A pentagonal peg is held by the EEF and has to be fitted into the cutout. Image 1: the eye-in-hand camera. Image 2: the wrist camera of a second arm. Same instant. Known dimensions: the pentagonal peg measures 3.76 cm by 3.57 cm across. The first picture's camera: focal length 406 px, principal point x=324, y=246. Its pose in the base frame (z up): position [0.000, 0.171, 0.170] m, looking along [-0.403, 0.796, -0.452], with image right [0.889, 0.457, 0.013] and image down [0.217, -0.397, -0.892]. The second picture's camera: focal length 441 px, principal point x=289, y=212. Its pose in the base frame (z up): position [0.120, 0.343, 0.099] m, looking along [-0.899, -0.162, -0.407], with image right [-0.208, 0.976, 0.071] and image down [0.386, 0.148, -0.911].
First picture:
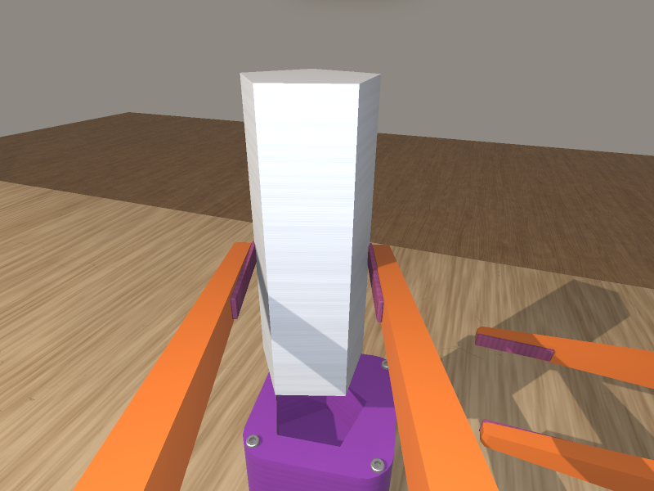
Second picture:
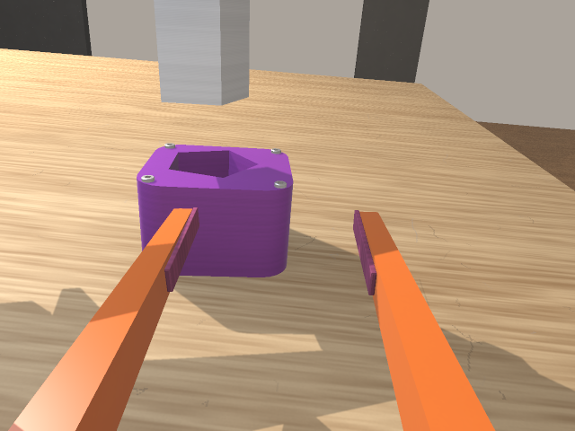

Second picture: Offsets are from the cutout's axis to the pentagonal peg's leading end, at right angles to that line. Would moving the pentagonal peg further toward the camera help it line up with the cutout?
Yes
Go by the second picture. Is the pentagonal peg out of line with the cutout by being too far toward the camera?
No
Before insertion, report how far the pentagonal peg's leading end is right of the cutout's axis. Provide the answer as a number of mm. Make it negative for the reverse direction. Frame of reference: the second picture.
-4.2
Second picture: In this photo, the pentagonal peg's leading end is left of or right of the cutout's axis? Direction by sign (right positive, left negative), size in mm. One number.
-4.2
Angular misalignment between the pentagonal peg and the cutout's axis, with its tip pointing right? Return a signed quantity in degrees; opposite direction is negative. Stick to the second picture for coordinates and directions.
+1
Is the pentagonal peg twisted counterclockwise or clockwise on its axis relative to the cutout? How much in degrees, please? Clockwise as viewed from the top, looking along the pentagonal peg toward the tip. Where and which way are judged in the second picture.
11° counterclockwise
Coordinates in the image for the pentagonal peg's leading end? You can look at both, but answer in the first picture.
x=312, y=360
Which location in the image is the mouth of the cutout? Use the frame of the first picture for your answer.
x=317, y=405
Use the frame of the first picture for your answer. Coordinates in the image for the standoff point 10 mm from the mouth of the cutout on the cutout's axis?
x=317, y=387
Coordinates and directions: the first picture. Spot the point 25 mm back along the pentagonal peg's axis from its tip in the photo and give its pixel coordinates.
x=311, y=304
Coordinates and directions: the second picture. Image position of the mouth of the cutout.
x=212, y=162
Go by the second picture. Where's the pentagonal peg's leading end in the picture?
x=201, y=96
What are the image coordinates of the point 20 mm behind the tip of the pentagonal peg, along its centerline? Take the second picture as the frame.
x=199, y=45
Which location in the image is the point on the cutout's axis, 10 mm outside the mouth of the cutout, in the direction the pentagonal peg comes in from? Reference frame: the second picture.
x=211, y=139
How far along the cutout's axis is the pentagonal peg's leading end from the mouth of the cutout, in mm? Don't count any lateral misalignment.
27.5 mm
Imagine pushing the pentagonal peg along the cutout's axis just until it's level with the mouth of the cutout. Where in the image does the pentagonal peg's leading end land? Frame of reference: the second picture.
x=202, y=160
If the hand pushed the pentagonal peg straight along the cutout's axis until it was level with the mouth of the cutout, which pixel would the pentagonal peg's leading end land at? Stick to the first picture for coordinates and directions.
x=312, y=413
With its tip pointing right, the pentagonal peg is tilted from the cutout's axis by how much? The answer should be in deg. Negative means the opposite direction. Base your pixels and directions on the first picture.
0
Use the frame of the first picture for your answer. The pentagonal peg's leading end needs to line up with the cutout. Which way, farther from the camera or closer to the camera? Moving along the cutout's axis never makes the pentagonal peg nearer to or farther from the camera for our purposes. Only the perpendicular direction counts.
Farther
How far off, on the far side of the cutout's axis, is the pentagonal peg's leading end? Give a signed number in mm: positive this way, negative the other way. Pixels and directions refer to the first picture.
-4.0
